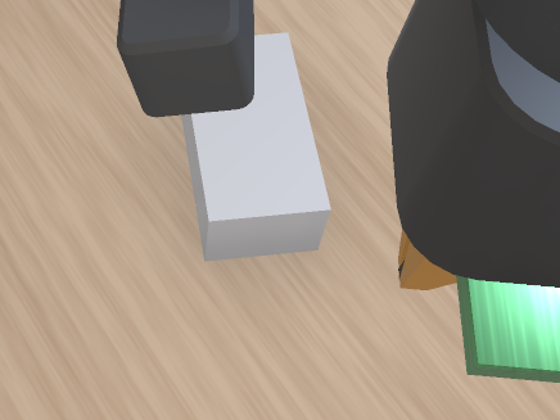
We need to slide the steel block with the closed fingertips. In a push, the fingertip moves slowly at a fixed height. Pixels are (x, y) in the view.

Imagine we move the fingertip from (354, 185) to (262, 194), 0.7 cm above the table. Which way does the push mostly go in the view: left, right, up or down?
left

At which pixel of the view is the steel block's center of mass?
(247, 144)

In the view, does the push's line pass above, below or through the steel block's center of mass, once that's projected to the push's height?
Below it

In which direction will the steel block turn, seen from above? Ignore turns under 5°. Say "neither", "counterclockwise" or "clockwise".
clockwise
